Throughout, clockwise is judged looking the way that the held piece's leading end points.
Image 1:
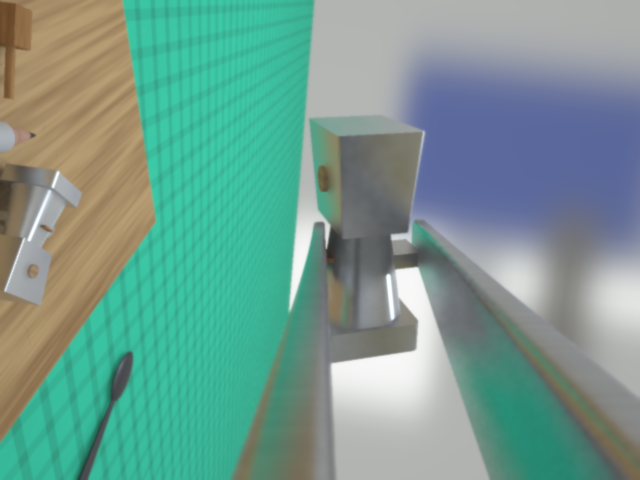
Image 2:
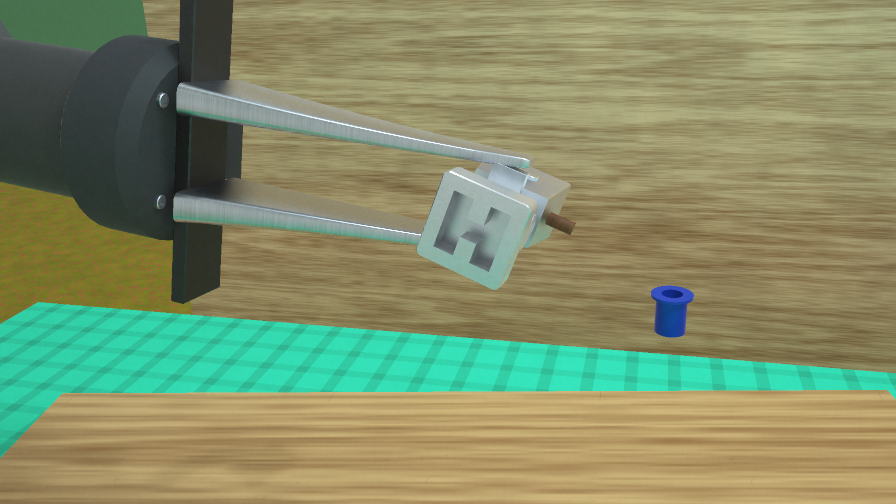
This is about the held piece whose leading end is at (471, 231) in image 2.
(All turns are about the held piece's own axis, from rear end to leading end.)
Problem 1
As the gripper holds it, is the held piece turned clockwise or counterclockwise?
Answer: Counterclockwise
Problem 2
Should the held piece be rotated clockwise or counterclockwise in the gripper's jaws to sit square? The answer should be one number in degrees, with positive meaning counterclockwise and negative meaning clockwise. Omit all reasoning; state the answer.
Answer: -14
